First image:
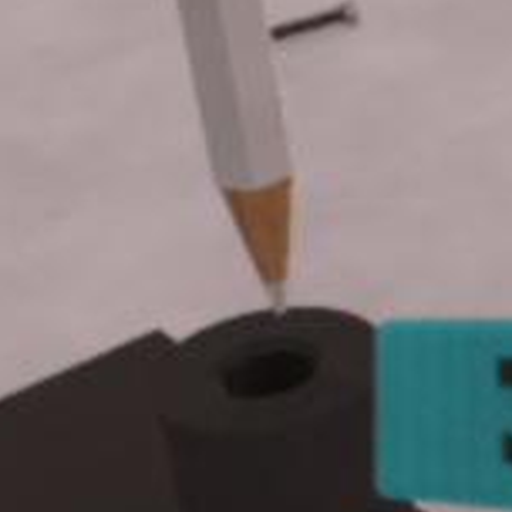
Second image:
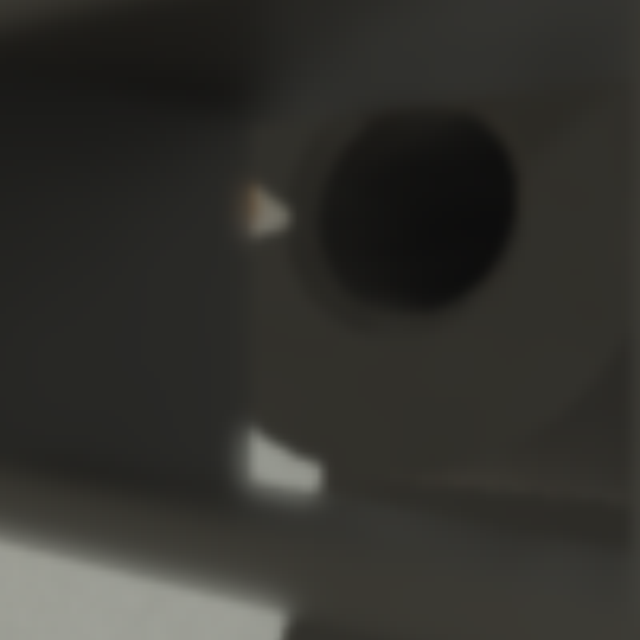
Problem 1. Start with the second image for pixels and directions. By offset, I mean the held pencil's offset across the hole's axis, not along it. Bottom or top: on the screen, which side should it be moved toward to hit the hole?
top
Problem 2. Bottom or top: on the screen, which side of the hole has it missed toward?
bottom
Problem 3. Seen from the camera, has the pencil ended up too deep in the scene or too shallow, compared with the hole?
Too deep
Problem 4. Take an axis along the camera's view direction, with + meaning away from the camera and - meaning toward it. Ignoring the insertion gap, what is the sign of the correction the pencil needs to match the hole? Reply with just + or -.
-
